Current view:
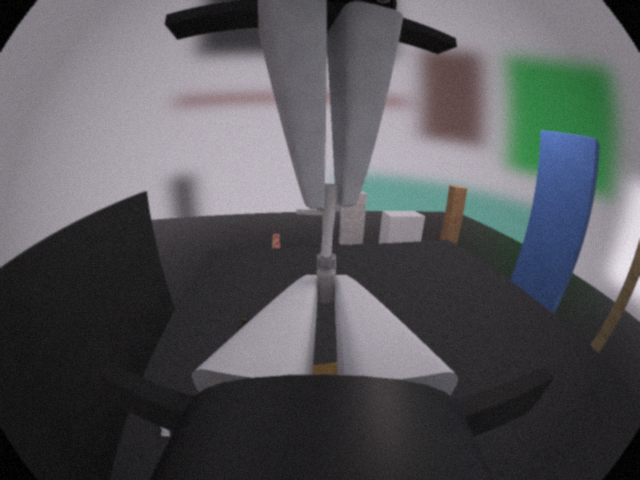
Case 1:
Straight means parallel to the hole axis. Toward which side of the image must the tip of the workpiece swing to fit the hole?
Right
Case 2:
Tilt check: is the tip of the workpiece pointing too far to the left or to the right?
left
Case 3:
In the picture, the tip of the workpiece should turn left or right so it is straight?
right
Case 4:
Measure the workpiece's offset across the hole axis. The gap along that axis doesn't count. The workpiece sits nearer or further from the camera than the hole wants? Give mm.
Nearer, 2.6 mm.
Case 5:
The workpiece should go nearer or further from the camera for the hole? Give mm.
Further, 2.6 mm.
